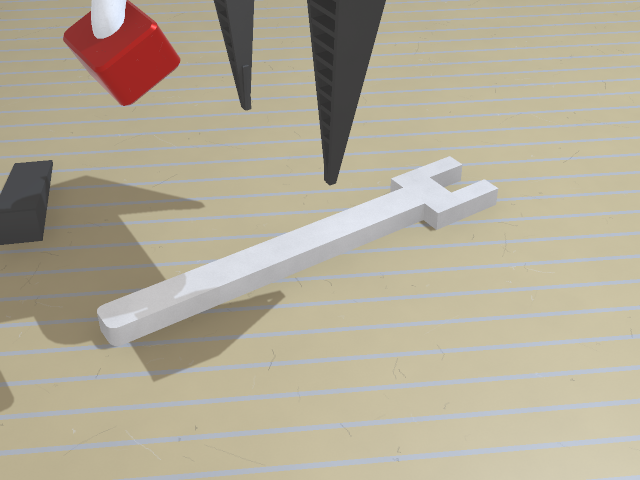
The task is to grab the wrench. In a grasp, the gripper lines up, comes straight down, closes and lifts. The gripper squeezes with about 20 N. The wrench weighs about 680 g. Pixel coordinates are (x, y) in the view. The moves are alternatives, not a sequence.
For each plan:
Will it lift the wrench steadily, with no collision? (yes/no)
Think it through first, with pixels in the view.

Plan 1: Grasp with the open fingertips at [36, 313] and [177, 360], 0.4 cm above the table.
Way in: clear.
The fingers overlap it by 0.9 cm from their tips.
They meet a corner or a slope.
That's too steep for friction to hold.
Answer: no

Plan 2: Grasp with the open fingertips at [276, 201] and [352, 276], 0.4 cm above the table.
Way in: clear.
The fingers overlap it by 0.9 cm from their tips.
Width at the pads: 2.1 cm
Once gripped, the pads press on it head-on.
Weight: about 680 g
Center of mass: [324, 239], 0.3 cm horizontally from the middle of where it's gripped
The pads can hold that.
Answer: yes
